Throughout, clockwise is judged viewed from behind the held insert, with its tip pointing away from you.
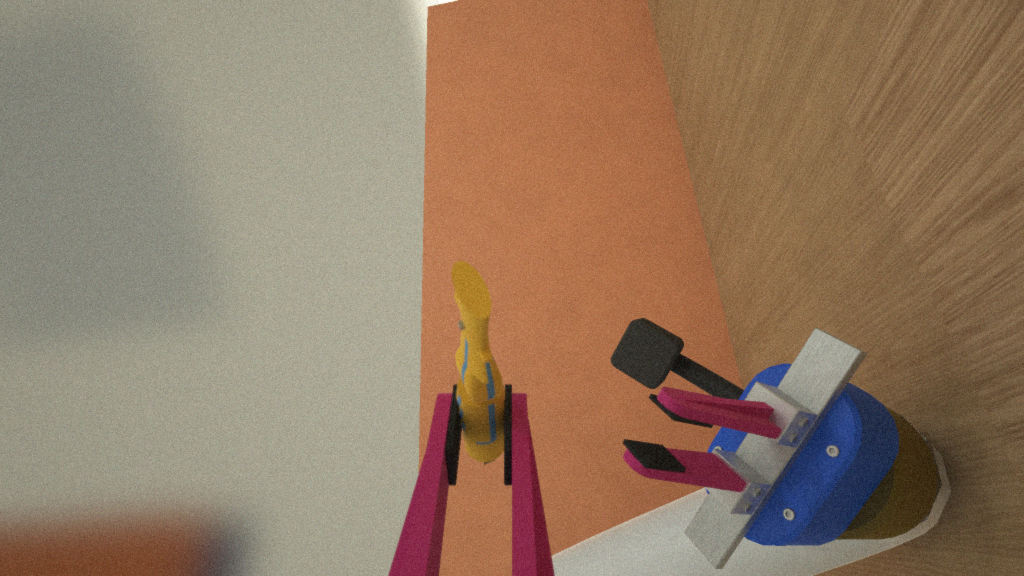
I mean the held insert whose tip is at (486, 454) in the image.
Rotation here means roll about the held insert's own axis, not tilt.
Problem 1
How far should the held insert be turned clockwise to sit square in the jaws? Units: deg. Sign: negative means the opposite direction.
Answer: 22
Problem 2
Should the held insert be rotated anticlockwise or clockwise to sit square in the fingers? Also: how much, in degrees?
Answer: clockwise, 22°
